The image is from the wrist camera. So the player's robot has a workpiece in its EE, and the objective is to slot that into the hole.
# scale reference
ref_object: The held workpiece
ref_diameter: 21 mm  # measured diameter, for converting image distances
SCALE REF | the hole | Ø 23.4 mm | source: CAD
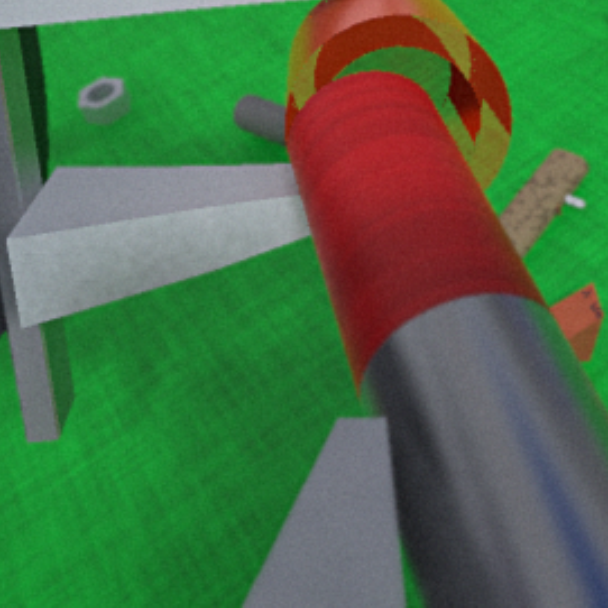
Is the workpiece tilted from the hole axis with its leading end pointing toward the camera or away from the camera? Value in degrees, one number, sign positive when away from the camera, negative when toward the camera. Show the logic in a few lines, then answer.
If it were straight, the workpiece would be seen about 19° from end-on
It's seen about 38° from end-on
Its back end leans 38 - 19 = 19° away from the camera, so its leading end points toward the camera
Final answer: -19
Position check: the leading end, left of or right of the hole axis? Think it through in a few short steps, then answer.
Leading end at (363, 135), hole at (399, 127)
Gap along the axis ≈ 4.0 mm
Pushed straight in, it lands at (361, 126)
Its miss has a component of 36.2 px left
Scale that way ≈ 7.1 px/mm
Offset = 36.2 / 7.1 = 5.1 mm
Final answer: Left
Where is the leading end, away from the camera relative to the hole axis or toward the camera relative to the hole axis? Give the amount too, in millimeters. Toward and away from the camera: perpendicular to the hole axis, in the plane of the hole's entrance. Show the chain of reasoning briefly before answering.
Leading end at (363, 135), hole at (399, 127)
Gap along the axis ≈ 4.0 mm
Pushed straight in, it lands at (361, 126)
Its miss has a component of 10.3 px toward the camera
Scale that way ≈ 6.73 px/mm
Offset = 10.3 / 6.73 = 1.5 mm
Final answer: Toward, 1.5 mm
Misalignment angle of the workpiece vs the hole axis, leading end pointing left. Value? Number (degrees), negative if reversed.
6
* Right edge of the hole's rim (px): (479, 105)
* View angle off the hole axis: 19°
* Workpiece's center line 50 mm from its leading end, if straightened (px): (403, 334)
